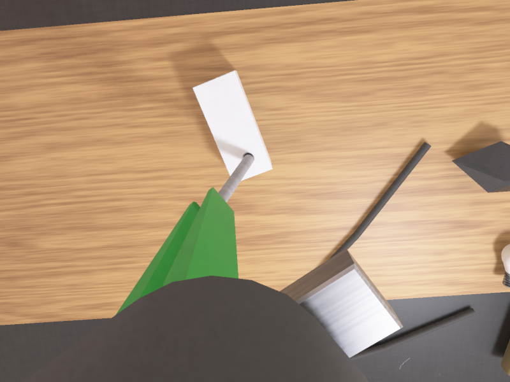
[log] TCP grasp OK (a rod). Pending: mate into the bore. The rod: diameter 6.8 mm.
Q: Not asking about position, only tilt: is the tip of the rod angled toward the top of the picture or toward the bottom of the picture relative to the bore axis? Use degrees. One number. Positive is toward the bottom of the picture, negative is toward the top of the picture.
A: -13
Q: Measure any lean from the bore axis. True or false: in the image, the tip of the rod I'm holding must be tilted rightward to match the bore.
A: False
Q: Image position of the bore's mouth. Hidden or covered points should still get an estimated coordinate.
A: (248, 158)
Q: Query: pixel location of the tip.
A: (249, 158)
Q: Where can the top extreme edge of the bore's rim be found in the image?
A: (248, 152)
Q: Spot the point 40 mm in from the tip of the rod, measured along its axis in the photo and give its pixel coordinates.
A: (228, 189)
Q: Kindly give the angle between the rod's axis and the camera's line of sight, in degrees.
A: 31°
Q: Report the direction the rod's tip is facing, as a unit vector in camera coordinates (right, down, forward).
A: [0.28, -0.50, 0.82]
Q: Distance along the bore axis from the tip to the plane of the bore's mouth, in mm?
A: Hard to tell when looking along the axis: about 0 to 12 mm. A side view would settle it.
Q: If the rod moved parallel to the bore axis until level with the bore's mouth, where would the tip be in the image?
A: (249, 158)
